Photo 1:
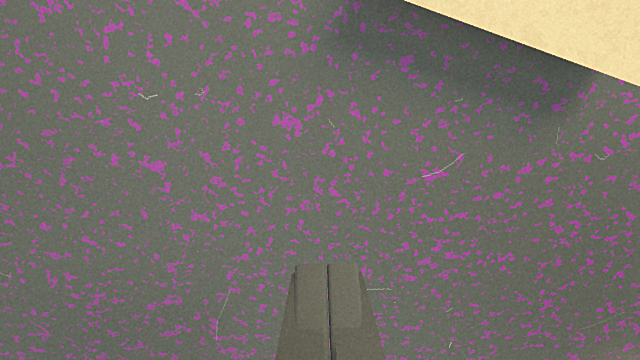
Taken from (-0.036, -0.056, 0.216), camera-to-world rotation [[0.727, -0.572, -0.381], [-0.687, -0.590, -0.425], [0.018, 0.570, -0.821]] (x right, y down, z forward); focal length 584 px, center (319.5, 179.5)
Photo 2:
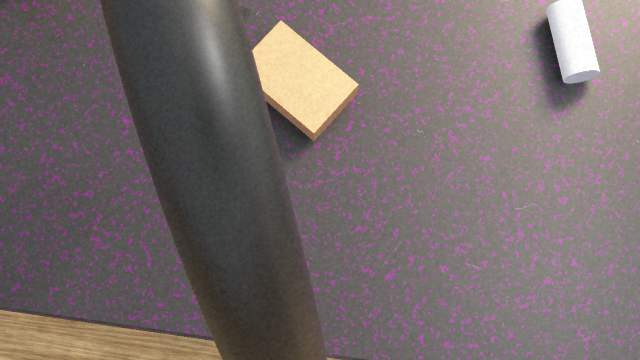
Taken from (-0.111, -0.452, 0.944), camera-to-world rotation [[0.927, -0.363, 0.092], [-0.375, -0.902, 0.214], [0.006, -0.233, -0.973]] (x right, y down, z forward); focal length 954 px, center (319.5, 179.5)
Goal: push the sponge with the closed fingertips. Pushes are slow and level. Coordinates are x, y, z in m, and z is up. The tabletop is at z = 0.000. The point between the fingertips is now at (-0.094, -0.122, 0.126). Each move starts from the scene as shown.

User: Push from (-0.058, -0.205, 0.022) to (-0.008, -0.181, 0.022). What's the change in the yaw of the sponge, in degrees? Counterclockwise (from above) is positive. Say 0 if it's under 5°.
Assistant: 14

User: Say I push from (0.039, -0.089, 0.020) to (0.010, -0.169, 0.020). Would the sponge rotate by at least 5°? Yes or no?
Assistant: Yes
